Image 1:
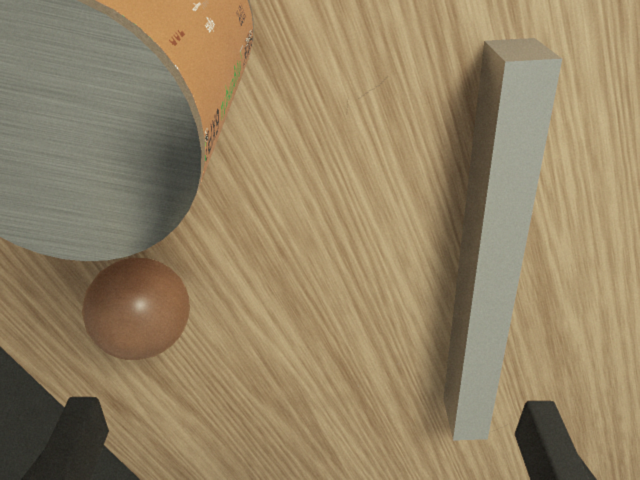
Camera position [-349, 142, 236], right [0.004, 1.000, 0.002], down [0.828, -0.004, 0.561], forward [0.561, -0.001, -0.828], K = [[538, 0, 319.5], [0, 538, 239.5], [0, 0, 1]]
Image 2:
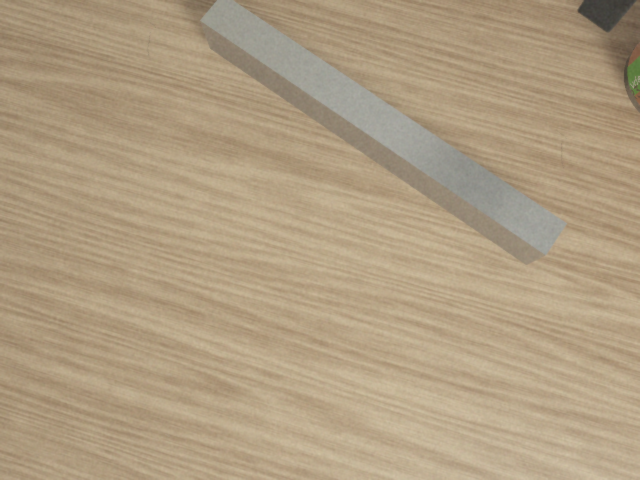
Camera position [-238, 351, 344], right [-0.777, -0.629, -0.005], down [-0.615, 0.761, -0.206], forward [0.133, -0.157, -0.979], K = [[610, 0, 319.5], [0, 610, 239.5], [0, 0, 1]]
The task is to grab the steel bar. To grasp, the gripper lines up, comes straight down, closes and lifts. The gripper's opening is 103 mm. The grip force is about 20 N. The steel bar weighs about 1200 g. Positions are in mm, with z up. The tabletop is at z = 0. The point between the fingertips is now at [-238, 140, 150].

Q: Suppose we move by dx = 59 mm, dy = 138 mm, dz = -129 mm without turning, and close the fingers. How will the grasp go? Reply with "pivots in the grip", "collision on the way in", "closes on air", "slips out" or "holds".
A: collision on the way in

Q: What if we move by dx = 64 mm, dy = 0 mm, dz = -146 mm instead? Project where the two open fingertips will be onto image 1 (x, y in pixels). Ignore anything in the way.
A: [221, 265] and [411, 267]
